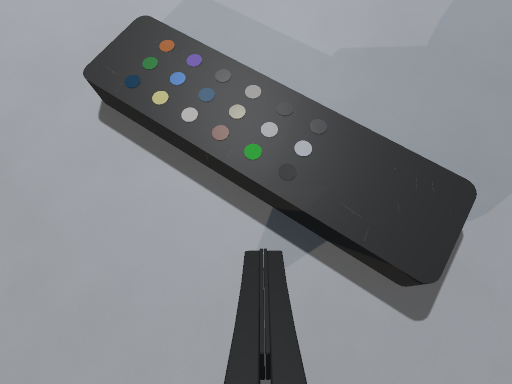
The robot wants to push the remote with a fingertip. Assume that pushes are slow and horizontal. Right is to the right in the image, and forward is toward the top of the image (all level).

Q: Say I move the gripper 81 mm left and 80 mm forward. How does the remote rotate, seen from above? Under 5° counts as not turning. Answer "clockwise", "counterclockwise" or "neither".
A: neither

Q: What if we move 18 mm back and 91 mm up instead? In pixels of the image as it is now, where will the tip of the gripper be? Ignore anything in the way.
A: [263, 320]

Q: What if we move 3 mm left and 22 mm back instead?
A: [255, 320]
